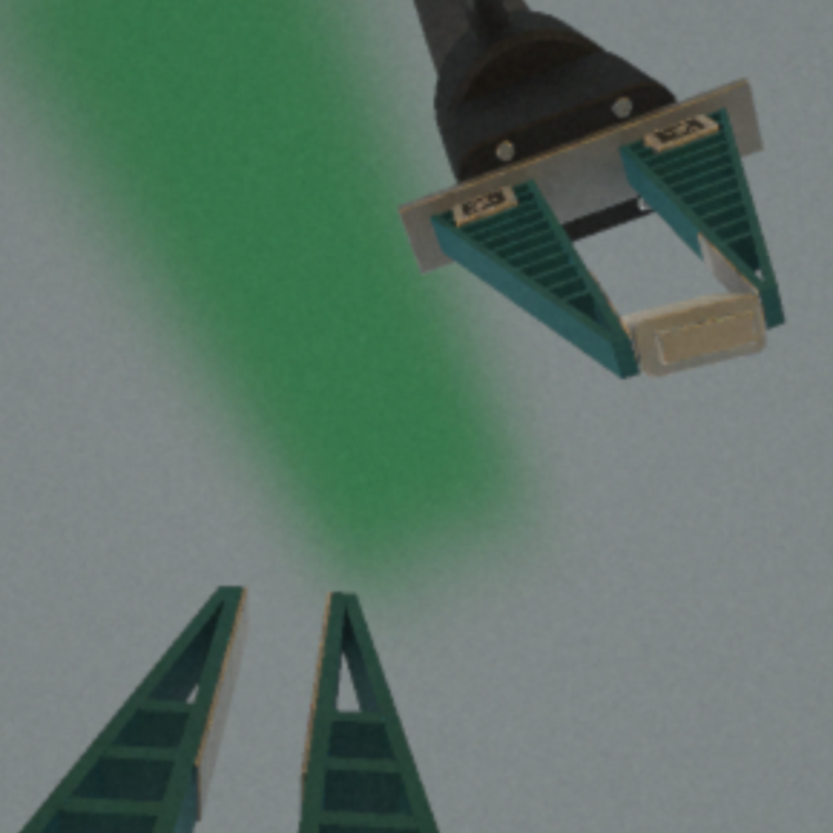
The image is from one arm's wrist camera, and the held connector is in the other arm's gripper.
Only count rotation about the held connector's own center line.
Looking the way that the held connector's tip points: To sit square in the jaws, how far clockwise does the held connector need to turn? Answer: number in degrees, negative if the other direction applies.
+6
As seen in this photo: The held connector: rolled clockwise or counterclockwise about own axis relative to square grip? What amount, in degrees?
clockwise, 6 deg
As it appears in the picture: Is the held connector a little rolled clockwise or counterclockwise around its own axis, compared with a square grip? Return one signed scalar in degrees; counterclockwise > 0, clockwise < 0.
-6
